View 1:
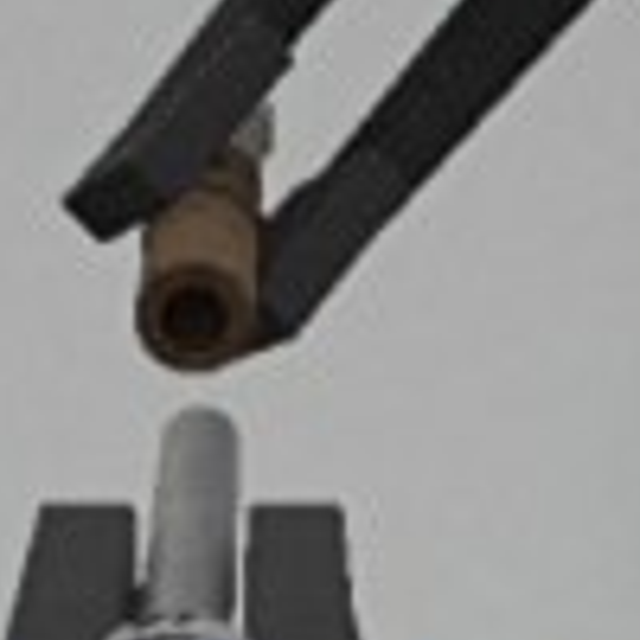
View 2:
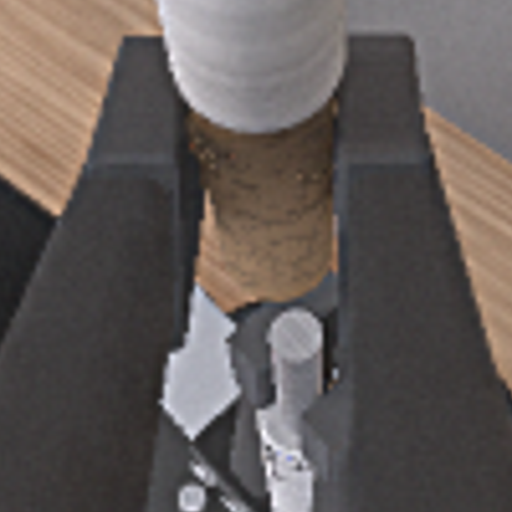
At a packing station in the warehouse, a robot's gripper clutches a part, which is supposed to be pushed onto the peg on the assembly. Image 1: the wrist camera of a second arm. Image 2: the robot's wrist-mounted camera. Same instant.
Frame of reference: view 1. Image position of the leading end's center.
[194, 318]
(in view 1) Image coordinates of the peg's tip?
[200, 442]
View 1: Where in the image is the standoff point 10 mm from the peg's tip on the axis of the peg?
[204, 393]
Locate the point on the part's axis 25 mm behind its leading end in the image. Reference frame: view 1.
[201, 235]
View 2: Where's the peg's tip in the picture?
[295, 335]
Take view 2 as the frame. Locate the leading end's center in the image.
[278, 248]
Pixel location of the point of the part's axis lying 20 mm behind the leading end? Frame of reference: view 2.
[269, 167]
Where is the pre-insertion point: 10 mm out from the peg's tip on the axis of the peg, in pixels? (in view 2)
[294, 309]
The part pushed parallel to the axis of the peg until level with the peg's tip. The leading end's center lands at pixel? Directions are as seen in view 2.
[284, 328]
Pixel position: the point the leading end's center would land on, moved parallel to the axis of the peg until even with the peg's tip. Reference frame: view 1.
[181, 438]
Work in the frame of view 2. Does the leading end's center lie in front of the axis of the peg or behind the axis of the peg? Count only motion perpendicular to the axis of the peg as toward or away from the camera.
Behind
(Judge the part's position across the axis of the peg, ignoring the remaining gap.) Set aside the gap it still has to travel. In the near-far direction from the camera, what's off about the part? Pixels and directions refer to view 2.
It's too far from the camera.
